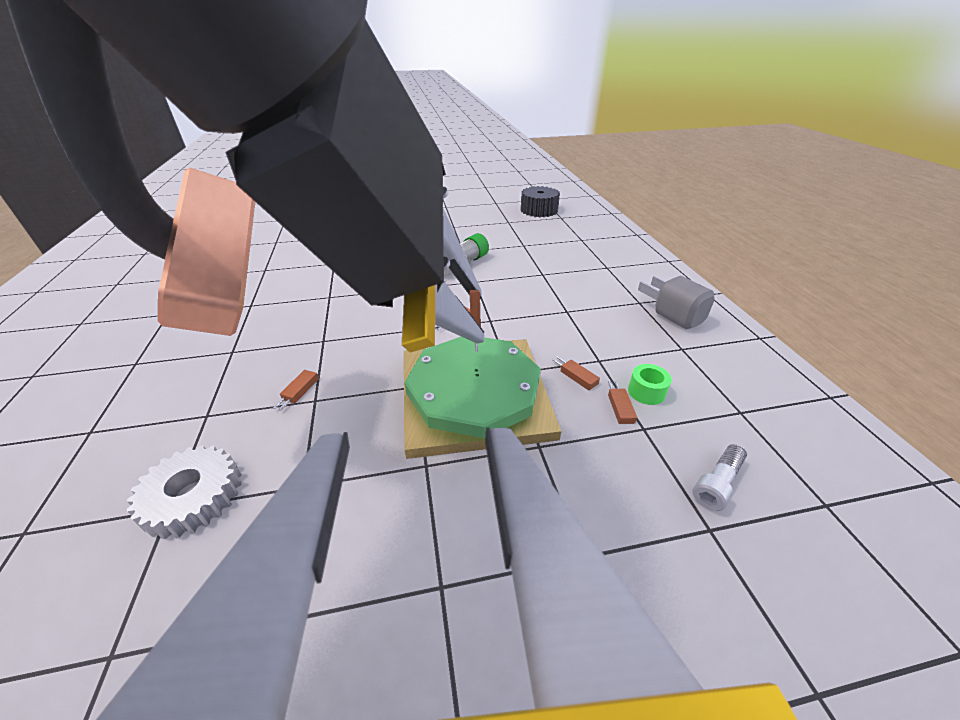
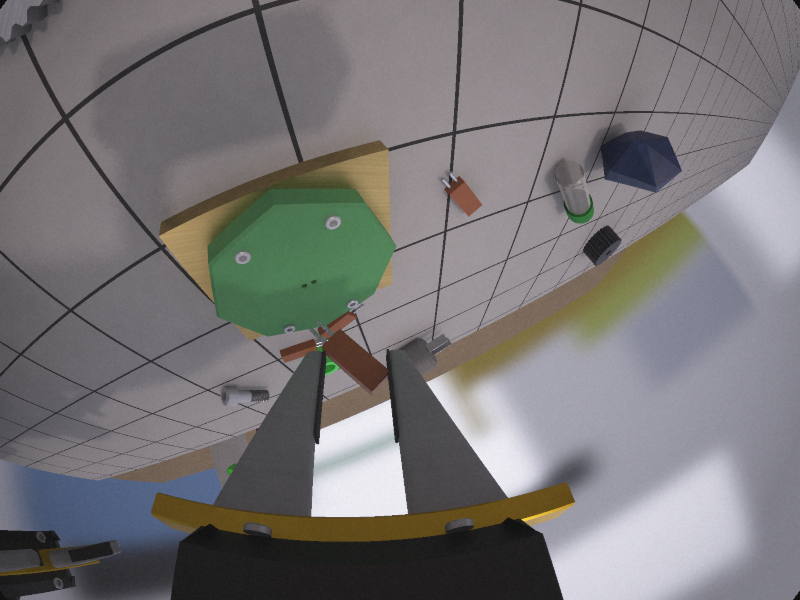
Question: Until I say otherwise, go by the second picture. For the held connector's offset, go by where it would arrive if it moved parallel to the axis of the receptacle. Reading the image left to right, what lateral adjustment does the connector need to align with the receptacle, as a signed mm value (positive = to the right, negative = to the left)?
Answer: +3 mm
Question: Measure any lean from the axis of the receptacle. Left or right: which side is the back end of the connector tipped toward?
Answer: Right
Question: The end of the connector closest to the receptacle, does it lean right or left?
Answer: It leans left.
